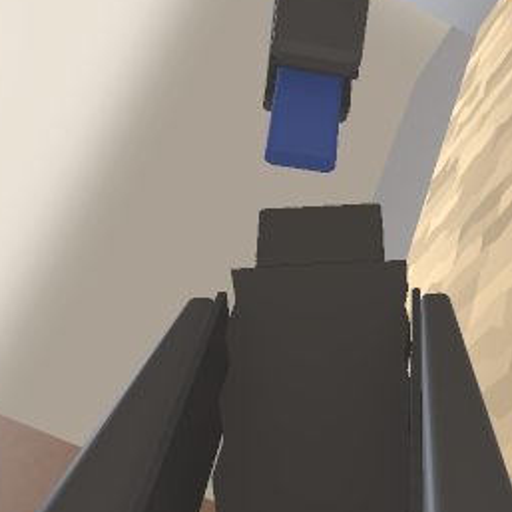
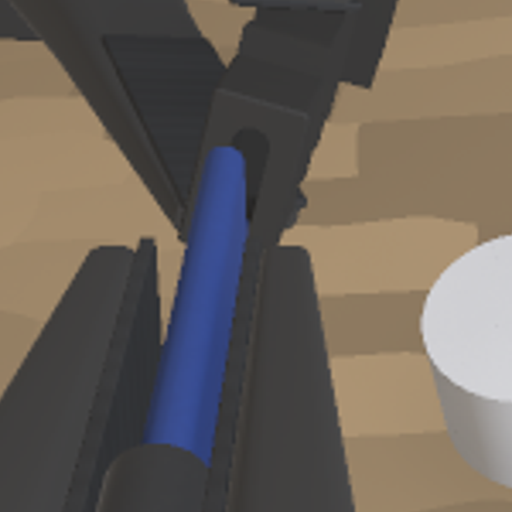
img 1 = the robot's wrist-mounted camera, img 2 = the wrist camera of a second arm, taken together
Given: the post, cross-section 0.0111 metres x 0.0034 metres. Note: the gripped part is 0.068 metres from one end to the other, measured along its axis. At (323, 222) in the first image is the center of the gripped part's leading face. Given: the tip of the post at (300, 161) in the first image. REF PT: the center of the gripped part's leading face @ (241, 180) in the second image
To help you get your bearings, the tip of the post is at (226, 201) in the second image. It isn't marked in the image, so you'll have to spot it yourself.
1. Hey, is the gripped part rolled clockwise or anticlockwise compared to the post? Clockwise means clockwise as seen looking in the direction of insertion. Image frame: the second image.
Anticlockwise

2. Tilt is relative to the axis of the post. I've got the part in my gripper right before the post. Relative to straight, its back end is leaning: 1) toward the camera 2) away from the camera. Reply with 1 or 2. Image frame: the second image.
2

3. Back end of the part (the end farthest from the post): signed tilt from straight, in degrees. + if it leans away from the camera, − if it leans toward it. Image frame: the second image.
3°

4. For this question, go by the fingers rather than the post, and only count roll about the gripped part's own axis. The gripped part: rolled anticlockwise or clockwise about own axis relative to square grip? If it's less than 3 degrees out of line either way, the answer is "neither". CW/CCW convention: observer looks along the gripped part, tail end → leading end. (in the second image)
neither

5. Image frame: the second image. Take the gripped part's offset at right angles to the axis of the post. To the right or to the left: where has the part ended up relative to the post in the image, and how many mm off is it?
To the right, 1.0 mm

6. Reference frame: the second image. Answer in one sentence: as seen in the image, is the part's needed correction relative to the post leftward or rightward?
Its needed correction is leftward.

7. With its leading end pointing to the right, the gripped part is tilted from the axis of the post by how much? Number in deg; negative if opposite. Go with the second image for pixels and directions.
-8

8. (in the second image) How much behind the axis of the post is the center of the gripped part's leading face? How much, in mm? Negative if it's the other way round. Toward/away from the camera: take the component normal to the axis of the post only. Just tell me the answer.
4.3

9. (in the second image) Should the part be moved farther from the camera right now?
No
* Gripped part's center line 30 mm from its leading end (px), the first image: (319, 426)
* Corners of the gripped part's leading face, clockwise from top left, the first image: (258, 208), (380, 201), (383, 236), (268, 242)
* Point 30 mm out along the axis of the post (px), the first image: (280, 329)
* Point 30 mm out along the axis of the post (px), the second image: (253, 57)
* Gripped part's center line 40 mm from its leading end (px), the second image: (310, 38)
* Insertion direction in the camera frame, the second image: [0.02, 0.39, -0.92]
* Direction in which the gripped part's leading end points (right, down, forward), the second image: [-0.10, 0.32, -0.94]
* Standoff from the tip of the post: 11.2 mm
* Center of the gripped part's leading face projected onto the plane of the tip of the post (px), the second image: (230, 243)
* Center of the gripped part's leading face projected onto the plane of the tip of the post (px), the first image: (328, 166)

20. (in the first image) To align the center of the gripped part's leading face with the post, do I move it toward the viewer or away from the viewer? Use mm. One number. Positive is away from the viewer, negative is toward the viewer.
-0.5

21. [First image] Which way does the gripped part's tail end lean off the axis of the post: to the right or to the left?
Right

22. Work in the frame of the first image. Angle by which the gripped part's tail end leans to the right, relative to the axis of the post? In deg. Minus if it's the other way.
3
